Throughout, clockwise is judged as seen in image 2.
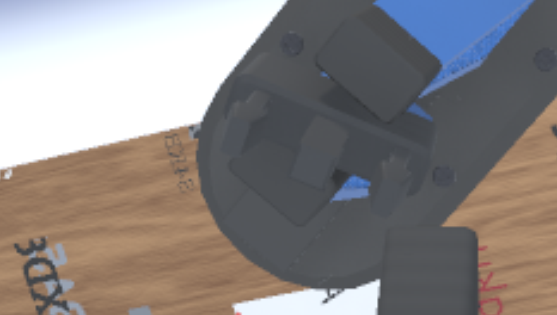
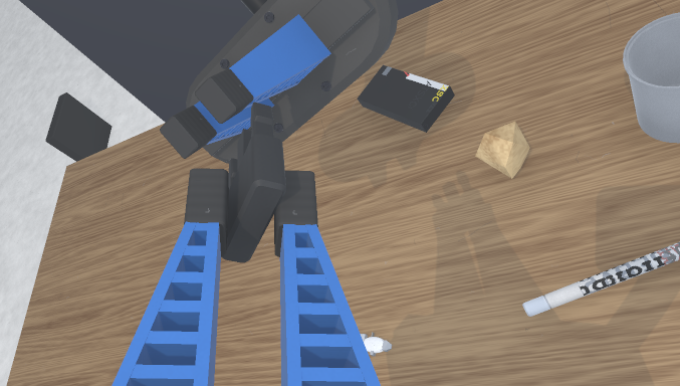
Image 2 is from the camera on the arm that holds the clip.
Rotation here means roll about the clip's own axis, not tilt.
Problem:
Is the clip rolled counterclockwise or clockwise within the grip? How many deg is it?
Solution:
clockwise, 17 deg
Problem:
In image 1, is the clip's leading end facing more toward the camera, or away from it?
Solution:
toward
